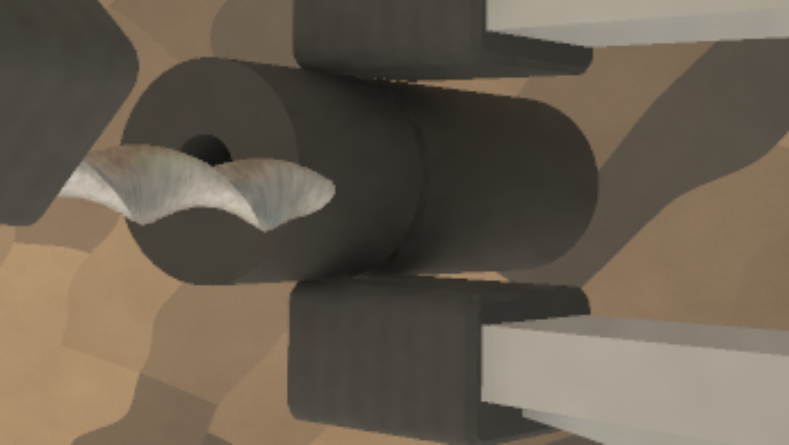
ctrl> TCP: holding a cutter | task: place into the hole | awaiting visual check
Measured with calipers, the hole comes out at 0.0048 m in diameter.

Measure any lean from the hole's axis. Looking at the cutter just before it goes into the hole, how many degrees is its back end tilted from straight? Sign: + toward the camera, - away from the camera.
-1.9°
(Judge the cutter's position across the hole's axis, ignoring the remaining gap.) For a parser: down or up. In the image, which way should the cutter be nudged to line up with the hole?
up
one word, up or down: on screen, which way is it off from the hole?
down
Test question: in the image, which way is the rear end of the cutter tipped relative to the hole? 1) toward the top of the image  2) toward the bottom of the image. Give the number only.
1
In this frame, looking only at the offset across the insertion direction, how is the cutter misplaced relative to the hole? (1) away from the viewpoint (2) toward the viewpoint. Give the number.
2
